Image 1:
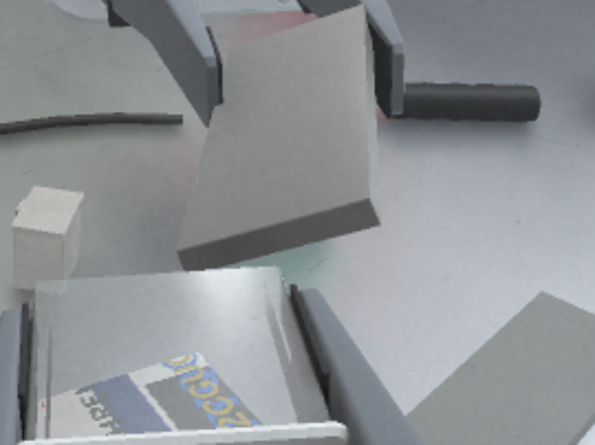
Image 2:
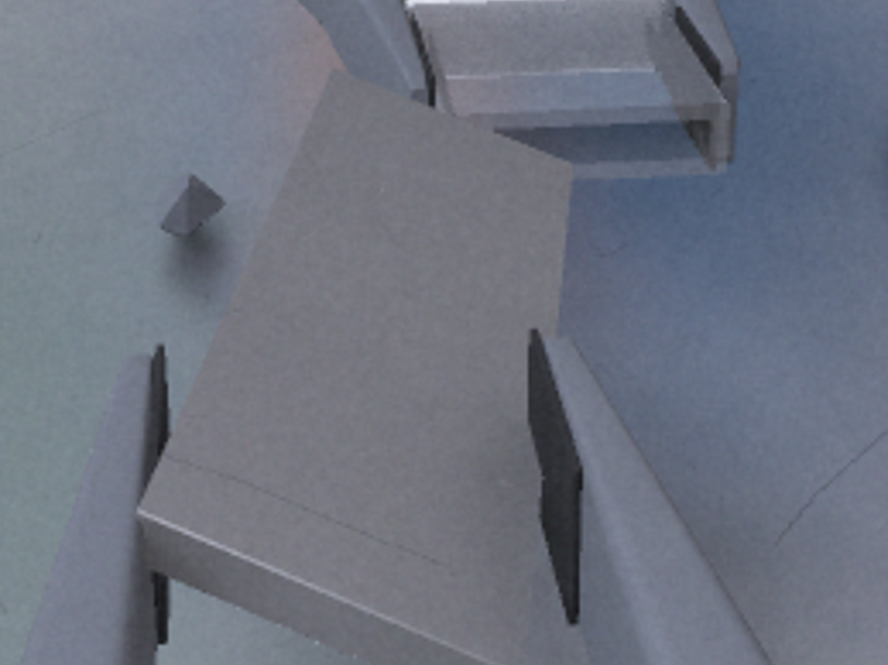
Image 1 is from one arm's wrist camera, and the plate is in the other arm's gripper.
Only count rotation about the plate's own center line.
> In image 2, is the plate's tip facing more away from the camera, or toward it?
Away
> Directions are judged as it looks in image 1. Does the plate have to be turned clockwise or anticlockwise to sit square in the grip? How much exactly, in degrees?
21° clockwise
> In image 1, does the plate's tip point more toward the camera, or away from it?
Toward
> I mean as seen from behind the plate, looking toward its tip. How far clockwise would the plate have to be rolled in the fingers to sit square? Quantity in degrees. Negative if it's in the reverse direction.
-21
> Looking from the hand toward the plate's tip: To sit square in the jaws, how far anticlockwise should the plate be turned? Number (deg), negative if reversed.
+21
